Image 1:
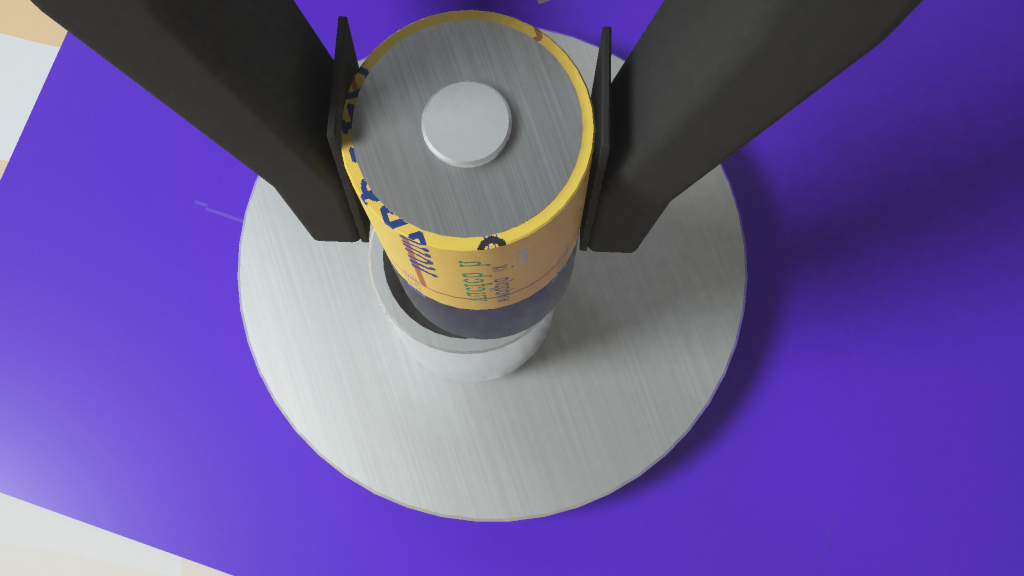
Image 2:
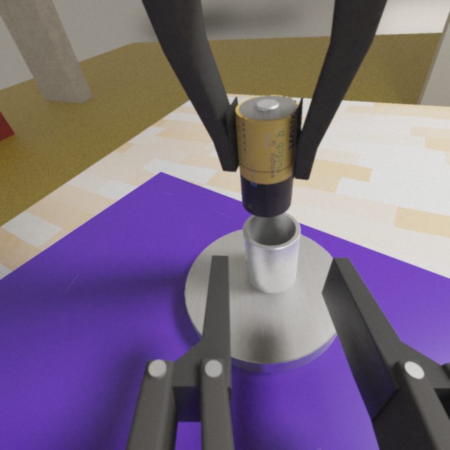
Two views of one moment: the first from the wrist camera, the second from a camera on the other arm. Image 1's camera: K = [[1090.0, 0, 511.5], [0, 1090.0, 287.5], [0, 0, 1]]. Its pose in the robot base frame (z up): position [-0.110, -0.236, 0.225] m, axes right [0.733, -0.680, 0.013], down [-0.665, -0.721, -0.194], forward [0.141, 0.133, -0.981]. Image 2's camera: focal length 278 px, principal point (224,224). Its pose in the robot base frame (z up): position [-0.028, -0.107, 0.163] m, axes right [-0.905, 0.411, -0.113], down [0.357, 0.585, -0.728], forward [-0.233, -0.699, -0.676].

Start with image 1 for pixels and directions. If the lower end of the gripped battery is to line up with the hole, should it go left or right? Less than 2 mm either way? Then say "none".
Left
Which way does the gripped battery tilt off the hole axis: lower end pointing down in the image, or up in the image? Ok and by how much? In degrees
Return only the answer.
1.8 deg down
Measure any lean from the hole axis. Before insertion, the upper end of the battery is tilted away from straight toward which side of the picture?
Left
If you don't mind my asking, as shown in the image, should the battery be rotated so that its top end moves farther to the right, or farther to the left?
Its top end should move 1.5° farther to the right.
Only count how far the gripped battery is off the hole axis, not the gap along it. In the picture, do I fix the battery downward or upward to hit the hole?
Fix it upward in the picture.
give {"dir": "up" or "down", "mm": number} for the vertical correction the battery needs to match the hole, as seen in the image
{"dir": "up", "mm": 3.2}
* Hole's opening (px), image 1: (467,255)
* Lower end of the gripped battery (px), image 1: (485,252)
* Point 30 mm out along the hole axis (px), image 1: (461,205)
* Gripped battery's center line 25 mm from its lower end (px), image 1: (478,200)
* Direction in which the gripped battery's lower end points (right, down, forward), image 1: [0.01, 0.22, 0.97]
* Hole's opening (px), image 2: (271,227)
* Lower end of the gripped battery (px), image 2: (266,201)
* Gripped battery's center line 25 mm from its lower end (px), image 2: (266,160)
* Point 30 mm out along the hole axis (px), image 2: (271,183)
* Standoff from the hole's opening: 16.0 mm
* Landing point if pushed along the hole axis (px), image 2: (266,223)
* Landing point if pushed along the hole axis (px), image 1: (486,274)
